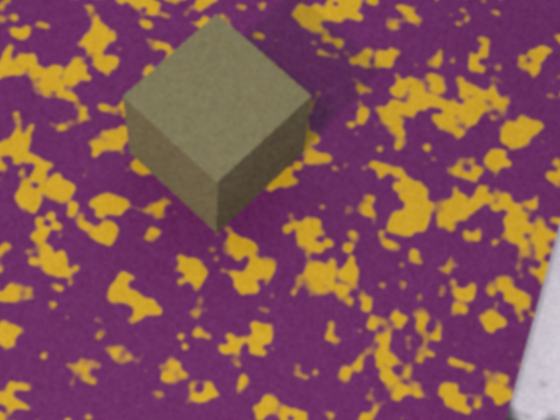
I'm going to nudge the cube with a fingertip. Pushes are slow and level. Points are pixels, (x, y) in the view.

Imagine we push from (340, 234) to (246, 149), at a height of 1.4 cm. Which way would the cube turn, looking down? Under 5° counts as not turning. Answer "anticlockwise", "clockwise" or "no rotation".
no rotation
